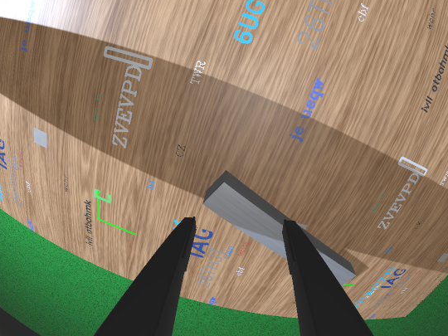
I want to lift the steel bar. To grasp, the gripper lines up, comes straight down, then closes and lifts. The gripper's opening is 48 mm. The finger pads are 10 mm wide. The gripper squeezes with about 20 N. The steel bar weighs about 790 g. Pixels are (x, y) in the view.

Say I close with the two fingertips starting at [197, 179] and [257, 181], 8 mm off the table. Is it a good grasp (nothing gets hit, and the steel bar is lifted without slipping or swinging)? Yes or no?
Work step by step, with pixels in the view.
Way in: clear.
The fingers overlap it by 12 mm from their tips.
They meet a corner or a slope.
That's too steep for friction to hold.
Answer: No
